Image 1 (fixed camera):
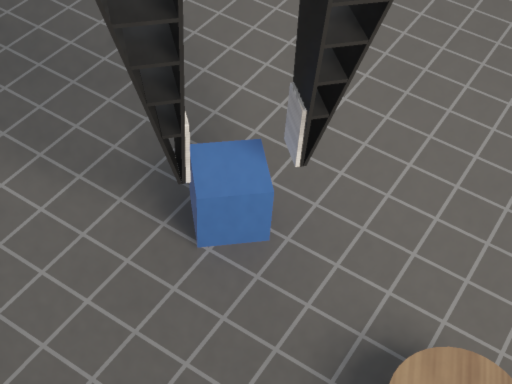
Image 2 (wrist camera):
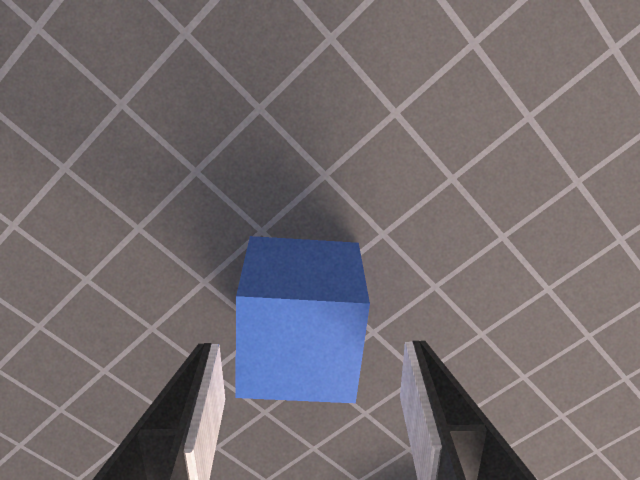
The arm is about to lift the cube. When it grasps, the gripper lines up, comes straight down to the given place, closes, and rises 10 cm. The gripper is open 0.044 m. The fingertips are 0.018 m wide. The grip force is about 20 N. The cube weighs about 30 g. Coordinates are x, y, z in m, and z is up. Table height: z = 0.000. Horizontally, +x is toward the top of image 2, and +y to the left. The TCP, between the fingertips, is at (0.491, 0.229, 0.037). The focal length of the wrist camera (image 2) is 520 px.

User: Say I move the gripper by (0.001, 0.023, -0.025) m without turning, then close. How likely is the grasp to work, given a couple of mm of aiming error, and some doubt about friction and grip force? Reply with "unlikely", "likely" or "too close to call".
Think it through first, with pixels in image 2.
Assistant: Open fingertips: (152, 310) and (306, 309)
Their height above the table: 0.012 m
Way in: a finger hits the cube at (307, 326).
Answer: unlikely

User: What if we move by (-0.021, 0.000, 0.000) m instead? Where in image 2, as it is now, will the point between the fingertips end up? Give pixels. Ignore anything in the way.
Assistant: (313, 433)

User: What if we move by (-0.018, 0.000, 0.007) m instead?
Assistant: (313, 445)

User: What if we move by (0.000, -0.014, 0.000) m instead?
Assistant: (369, 370)
